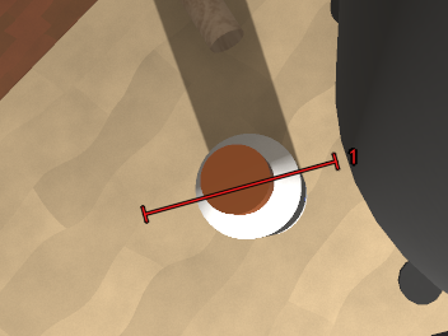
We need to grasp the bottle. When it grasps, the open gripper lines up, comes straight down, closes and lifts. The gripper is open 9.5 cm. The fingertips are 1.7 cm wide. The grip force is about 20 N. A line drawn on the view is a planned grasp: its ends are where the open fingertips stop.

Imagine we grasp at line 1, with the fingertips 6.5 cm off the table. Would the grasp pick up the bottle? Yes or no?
Yes
